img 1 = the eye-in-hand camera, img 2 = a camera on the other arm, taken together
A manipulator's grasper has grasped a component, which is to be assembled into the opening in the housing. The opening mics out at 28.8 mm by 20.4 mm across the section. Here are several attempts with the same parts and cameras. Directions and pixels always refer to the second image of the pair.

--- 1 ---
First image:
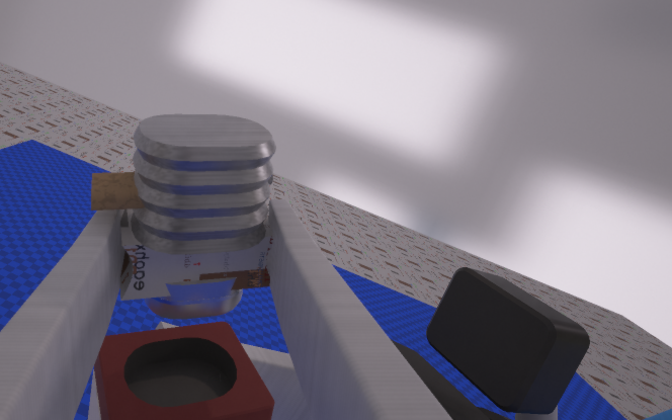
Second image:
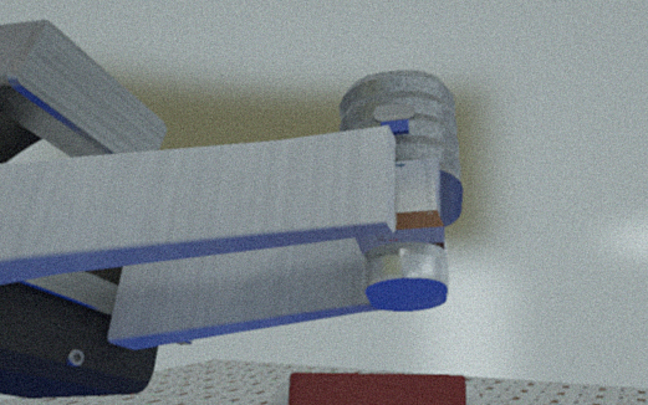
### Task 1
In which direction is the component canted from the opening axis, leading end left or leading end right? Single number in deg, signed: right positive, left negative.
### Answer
2.8
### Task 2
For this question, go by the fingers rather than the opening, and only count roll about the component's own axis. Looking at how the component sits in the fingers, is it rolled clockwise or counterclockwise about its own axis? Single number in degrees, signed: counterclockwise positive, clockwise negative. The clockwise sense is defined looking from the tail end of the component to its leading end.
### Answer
12.3
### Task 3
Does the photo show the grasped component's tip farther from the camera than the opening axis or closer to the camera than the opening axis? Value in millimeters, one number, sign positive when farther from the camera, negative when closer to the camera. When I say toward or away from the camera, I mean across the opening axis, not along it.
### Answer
-2.2
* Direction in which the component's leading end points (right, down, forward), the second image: [0.04, 0.94, -0.34]
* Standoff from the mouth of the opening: 16.5 mm

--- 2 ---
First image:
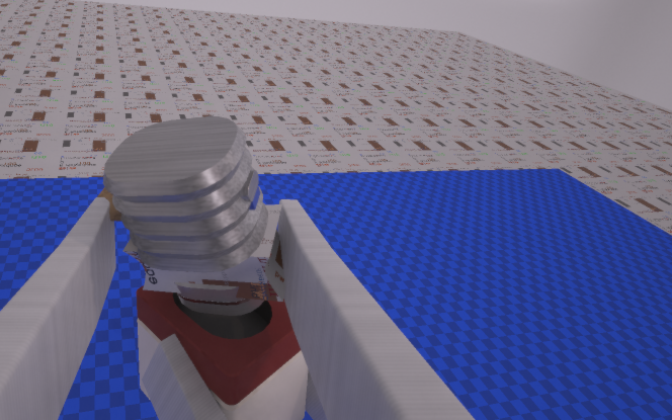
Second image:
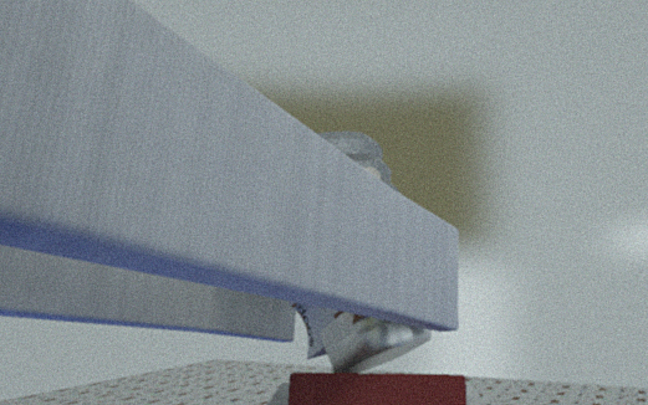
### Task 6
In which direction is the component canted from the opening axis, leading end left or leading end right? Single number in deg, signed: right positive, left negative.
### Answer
20.9
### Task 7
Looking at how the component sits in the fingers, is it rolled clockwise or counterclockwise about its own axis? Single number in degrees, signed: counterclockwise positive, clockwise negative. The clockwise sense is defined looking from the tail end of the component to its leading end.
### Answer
-19.3
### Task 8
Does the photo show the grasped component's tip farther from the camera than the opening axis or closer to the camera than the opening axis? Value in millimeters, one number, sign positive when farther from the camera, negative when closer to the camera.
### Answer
0.0
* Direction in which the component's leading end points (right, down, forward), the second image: [0.35, 0.90, -0.25]
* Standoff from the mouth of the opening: 3.9 mm

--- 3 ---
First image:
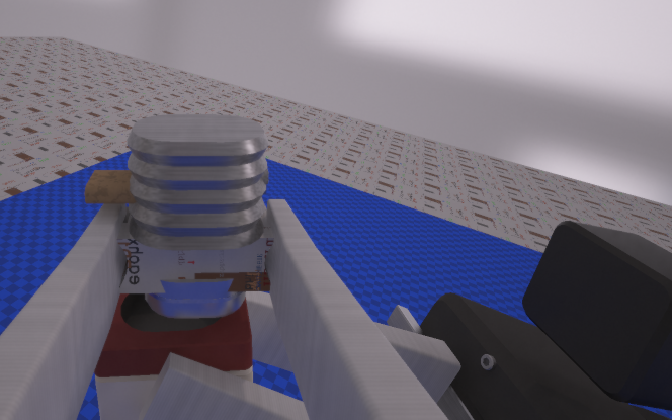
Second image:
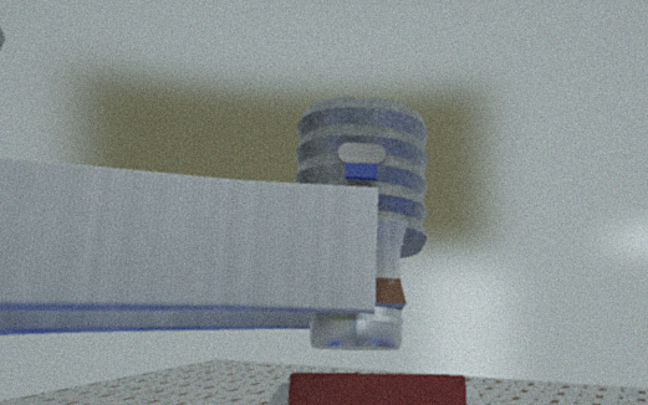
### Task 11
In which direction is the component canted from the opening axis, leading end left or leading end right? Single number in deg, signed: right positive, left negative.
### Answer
-0.3
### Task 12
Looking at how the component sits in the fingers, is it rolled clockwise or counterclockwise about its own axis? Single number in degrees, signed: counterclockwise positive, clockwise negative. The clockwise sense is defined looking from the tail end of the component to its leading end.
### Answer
2.0
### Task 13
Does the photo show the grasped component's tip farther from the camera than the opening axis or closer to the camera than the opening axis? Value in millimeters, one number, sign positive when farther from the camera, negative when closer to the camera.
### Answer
-5.8
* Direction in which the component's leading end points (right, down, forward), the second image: [-0.02, 0.98, -0.18]
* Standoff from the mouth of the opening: 5.3 mm
